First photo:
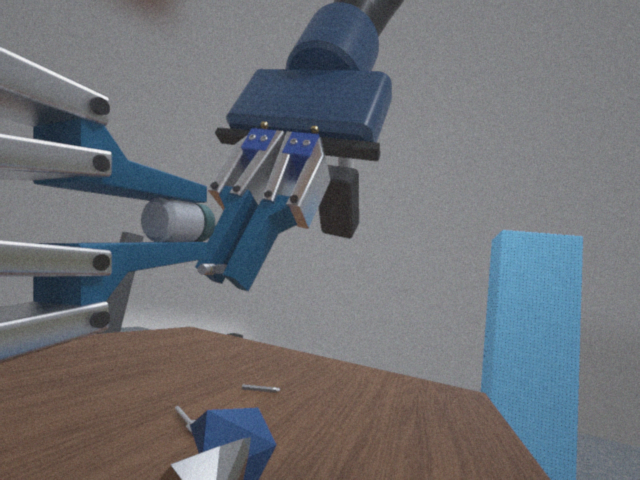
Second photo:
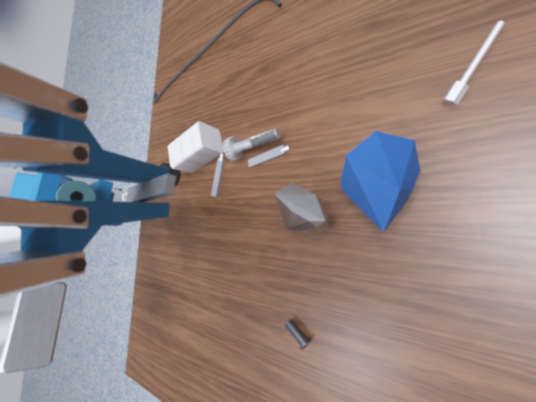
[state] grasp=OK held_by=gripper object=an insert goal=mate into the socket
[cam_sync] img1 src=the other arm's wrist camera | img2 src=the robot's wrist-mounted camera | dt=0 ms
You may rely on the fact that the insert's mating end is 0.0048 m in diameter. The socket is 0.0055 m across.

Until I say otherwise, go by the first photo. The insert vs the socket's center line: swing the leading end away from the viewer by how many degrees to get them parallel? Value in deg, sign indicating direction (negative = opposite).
4
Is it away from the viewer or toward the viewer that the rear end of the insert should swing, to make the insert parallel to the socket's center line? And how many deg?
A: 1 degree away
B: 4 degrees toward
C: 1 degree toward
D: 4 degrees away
B
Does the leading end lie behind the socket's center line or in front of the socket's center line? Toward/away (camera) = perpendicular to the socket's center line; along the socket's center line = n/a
Behind
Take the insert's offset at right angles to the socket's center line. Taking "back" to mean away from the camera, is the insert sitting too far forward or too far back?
too far back
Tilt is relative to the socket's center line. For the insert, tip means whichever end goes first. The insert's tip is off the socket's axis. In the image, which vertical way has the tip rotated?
Up
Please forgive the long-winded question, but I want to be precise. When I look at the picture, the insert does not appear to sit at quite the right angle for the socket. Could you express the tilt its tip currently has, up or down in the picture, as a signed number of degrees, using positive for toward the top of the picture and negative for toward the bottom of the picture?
+3°
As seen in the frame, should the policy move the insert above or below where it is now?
Above
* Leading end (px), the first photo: (202, 269)
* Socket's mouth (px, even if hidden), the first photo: (199, 223)
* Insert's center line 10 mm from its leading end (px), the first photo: (214, 269)
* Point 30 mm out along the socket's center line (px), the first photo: (239, 226)
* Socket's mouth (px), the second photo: (77, 196)
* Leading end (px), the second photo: (126, 197)
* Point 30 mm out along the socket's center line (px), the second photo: (88, 192)
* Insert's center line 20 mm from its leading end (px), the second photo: (142, 192)
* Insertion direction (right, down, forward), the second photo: [-0.67, 0.05, 0.74]
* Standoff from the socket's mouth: 6.2 mm
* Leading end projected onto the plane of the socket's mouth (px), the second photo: (123, 198)
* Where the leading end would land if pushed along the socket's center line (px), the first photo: (192, 270)
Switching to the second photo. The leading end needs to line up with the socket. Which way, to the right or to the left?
Left
